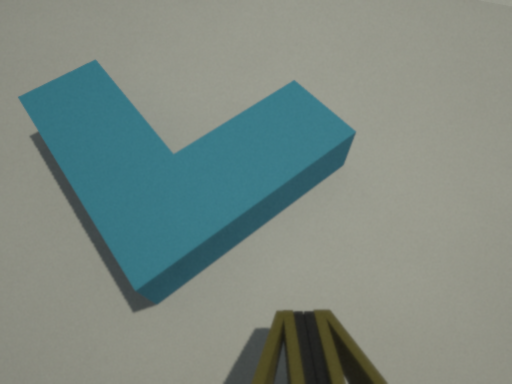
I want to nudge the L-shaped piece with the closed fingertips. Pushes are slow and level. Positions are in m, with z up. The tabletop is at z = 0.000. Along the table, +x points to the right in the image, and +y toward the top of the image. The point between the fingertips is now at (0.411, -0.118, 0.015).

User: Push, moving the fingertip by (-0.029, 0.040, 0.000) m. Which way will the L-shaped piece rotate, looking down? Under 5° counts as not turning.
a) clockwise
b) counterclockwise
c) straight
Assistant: c

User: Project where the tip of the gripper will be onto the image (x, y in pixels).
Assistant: (199, 185)

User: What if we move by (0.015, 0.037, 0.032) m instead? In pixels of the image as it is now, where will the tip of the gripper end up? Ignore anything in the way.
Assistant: (372, 122)
